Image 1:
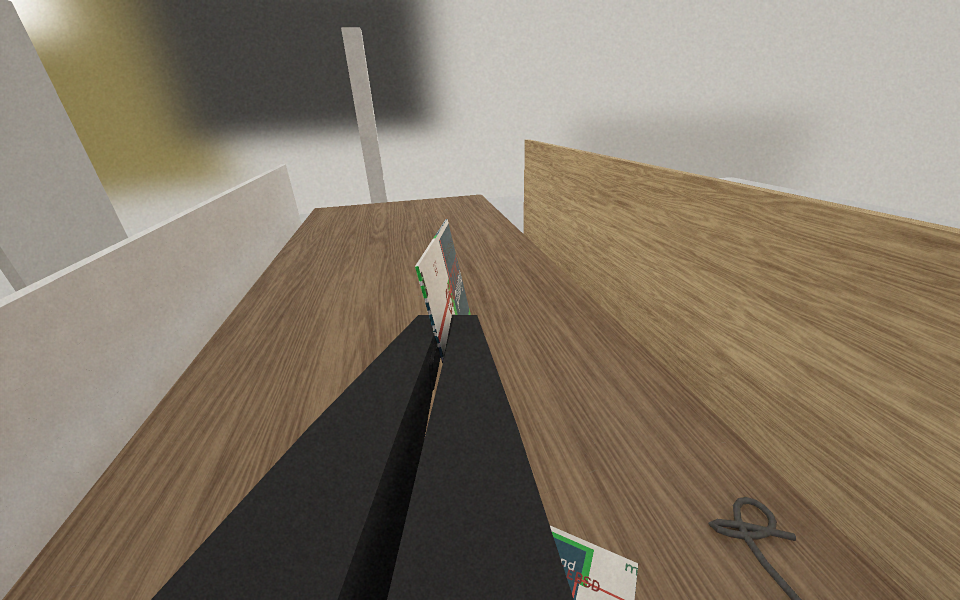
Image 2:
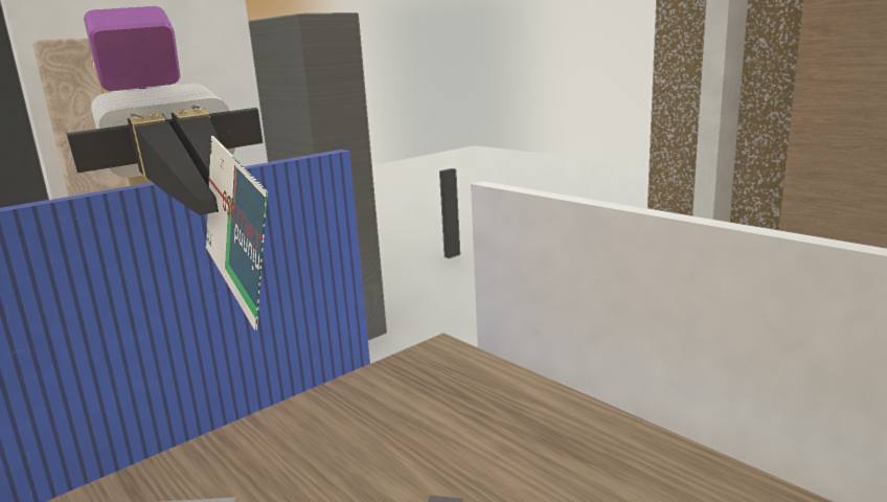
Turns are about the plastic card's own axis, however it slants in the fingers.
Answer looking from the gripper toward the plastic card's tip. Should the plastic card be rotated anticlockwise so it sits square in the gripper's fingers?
No
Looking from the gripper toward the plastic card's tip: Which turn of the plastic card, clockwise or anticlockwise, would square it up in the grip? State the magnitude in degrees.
12 degrees clockwise
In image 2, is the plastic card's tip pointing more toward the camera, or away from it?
Toward
